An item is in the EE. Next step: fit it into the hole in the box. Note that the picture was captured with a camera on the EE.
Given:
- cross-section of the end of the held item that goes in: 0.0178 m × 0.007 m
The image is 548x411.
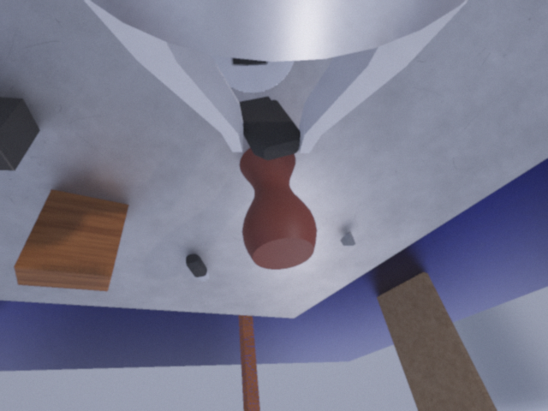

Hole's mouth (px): [249, 56]
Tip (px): [252, 104]
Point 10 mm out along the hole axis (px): [251, 65]
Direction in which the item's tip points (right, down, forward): [-0.37, -0.72, 0.59]
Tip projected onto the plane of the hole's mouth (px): [249, 85]
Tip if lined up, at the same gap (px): [252, 75]
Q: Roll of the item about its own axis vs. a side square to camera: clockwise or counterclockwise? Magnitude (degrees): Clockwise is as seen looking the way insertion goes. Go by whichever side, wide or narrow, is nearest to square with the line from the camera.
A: Clockwise, 27.1°
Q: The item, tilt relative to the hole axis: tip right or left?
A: Left
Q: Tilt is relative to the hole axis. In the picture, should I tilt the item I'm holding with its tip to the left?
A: No
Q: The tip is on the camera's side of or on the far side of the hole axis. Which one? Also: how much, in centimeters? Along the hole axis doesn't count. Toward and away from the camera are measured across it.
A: Far side, 1.53 cm
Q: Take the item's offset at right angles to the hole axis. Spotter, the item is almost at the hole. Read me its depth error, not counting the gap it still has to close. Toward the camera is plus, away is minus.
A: -15.3 mm
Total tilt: 14.4°
